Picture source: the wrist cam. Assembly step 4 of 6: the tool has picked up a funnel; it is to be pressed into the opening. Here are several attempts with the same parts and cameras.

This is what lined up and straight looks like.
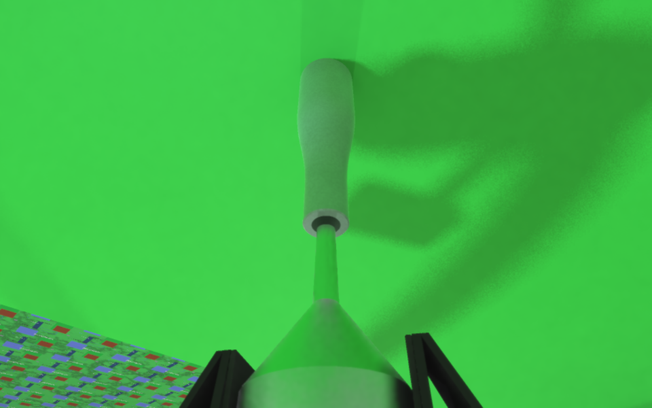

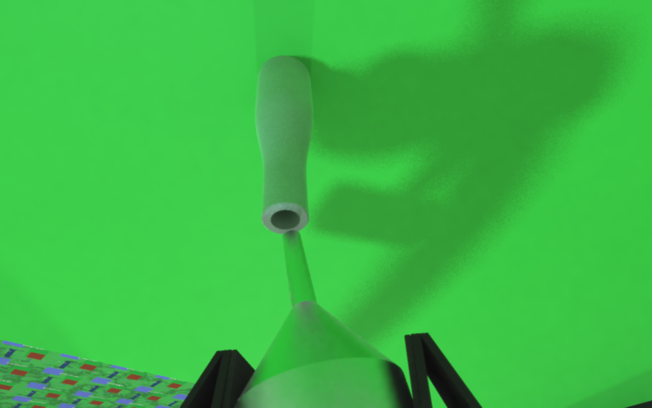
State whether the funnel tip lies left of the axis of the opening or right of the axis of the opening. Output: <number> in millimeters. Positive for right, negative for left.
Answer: 1.6

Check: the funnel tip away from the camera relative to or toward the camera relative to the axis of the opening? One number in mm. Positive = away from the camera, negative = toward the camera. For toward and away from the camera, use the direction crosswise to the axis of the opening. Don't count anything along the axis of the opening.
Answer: 3.9
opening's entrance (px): (285, 219)

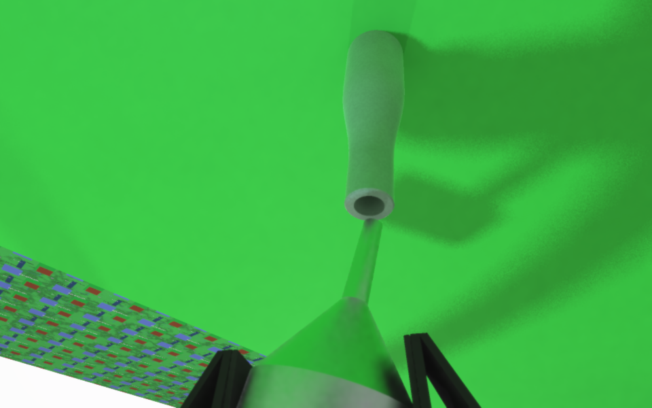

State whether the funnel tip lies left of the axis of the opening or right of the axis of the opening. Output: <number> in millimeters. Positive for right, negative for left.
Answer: 1.2

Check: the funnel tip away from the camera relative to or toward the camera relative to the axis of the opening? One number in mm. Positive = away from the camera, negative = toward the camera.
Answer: 4.4
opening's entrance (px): (369, 206)

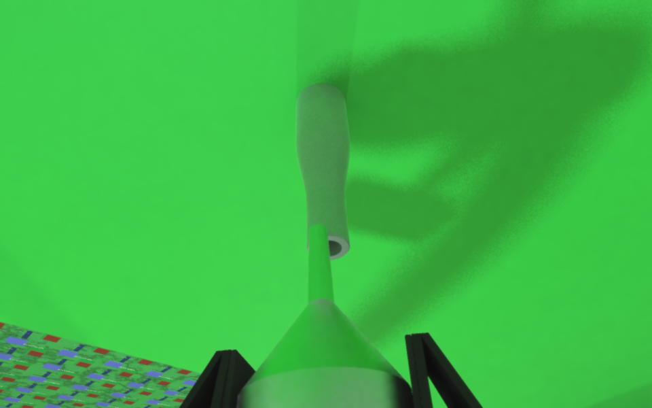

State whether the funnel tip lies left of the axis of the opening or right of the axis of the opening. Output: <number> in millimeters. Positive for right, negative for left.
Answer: -2.8

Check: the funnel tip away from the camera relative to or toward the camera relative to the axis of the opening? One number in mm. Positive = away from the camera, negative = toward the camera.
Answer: -11.7
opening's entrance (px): (328, 248)

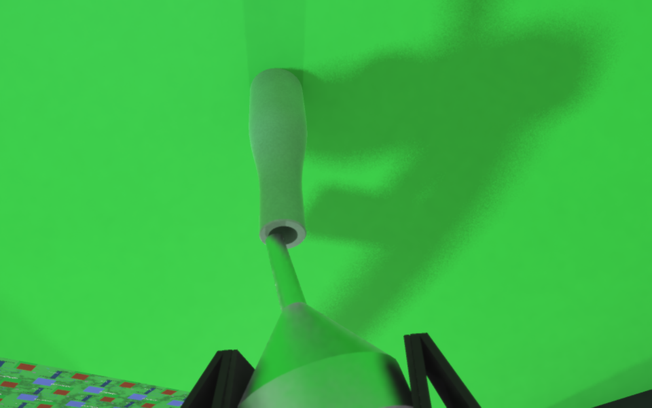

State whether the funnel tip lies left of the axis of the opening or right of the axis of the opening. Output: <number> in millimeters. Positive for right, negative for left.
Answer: -2.5

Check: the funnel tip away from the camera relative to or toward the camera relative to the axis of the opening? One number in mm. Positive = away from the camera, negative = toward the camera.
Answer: 0.9
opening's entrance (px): (283, 235)

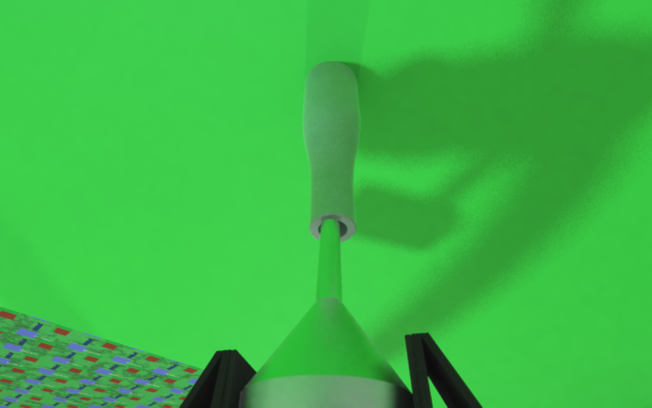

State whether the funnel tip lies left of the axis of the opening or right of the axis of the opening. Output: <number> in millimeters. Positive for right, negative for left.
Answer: -0.7

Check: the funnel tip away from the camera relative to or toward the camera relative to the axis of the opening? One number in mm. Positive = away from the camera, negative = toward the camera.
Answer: -2.7
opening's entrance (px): (332, 229)

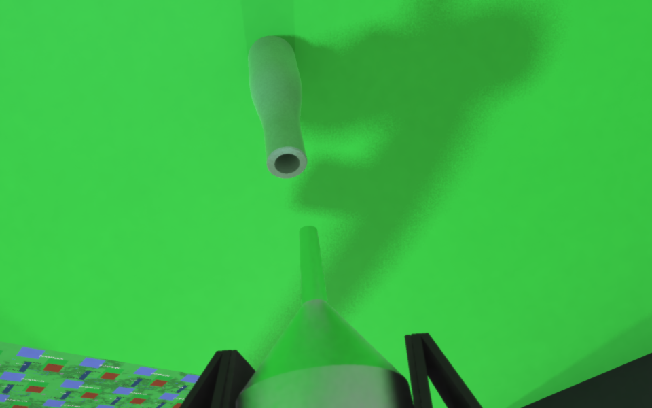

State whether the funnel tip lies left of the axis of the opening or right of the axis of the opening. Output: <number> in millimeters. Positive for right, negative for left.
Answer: 3.0

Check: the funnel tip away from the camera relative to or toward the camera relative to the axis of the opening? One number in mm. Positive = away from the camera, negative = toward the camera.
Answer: 2.1
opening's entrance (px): (287, 163)

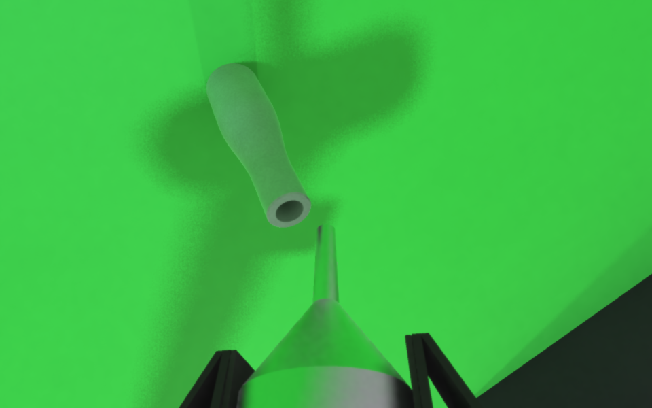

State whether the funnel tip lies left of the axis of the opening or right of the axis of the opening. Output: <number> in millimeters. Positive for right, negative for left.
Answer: 6.9

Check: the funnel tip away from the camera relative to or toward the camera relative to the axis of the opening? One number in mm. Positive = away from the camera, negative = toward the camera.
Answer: 4.8
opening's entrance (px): (289, 211)
